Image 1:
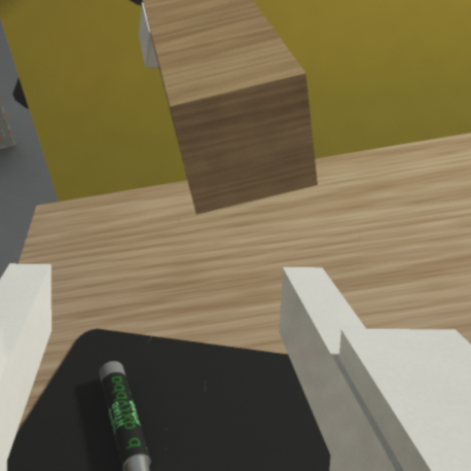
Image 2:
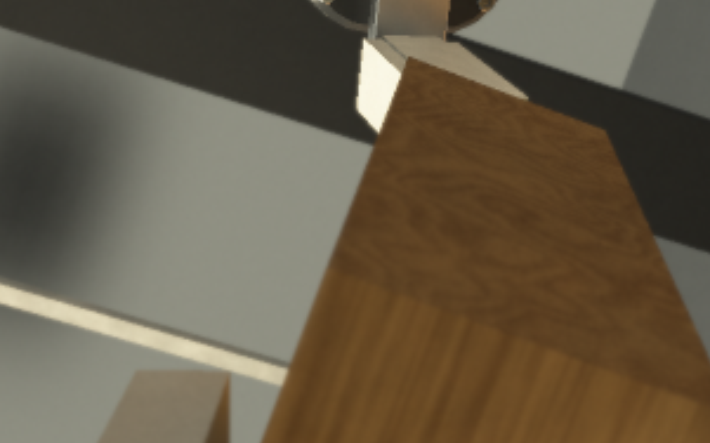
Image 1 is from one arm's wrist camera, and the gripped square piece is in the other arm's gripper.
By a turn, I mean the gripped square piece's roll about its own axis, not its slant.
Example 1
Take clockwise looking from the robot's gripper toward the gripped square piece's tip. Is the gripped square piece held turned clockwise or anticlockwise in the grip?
clockwise
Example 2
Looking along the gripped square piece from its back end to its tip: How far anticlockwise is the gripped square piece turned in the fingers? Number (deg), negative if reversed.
-19
